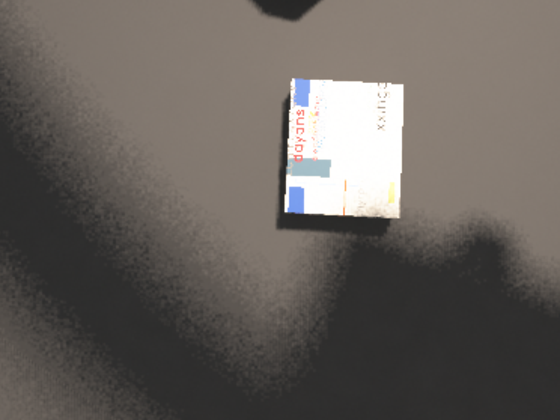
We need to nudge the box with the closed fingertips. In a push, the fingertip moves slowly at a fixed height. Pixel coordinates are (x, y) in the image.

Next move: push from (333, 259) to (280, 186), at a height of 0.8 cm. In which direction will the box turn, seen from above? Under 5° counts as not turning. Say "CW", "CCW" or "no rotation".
CW
